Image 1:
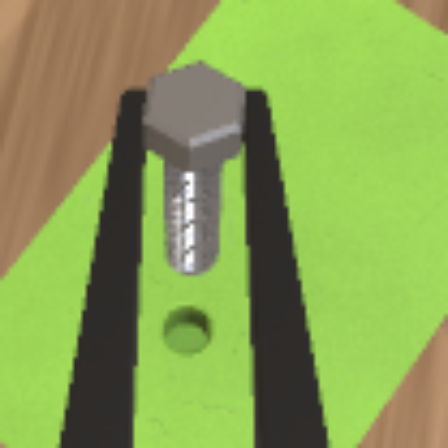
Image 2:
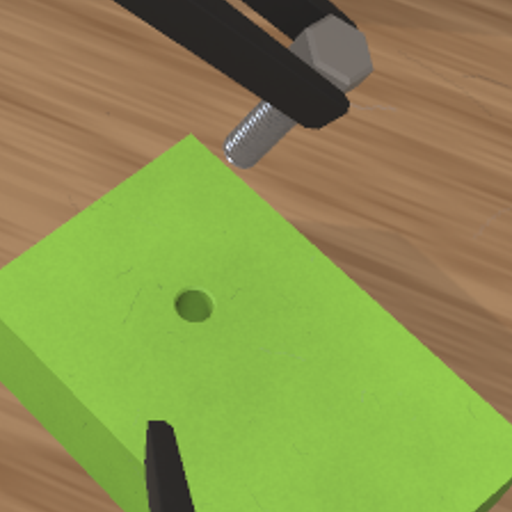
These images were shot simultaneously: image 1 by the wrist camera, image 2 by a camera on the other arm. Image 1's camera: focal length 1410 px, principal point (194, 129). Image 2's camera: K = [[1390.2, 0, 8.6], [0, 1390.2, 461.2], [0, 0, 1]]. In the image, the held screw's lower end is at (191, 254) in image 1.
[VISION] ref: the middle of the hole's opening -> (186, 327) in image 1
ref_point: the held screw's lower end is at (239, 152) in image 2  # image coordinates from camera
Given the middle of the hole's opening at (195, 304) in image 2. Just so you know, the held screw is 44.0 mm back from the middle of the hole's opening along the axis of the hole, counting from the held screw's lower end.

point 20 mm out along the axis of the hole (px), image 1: (186, 300)
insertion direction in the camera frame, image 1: [-0.01, 0.31, 0.95]
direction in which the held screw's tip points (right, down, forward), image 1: [-0.01, 0.61, 0.79]
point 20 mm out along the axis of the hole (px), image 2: (212, 240)
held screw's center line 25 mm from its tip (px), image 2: (334, 55)
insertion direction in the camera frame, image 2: [-0.02, 0.42, 0.91]
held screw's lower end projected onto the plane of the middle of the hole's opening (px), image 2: (197, 307)
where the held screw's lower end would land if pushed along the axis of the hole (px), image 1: (190, 324)
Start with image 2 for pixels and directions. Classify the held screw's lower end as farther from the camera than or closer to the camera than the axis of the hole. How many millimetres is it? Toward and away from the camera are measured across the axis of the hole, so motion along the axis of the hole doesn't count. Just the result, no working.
closer, 0.5 mm
